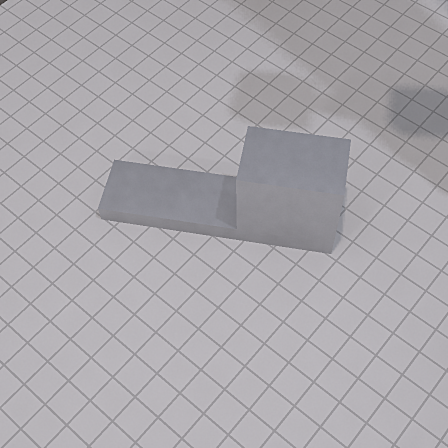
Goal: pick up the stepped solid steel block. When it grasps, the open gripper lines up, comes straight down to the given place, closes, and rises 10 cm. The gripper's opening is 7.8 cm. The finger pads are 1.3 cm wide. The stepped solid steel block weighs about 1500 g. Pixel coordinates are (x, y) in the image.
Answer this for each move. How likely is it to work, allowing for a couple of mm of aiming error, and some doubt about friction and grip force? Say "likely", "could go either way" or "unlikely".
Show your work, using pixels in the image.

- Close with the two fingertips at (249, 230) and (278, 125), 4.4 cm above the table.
Way in: clear.
The fingers overlap it by 2.1 cm from their tips.
Width at the pads: 3.9 cm
Once gripped, the pads press on it head-on.
Weight: about 1500 g
Center of mass: (262, 193), 0.1 cm horizontally from the middle of where it's gripped
The pads can hold that.
Answer: likely
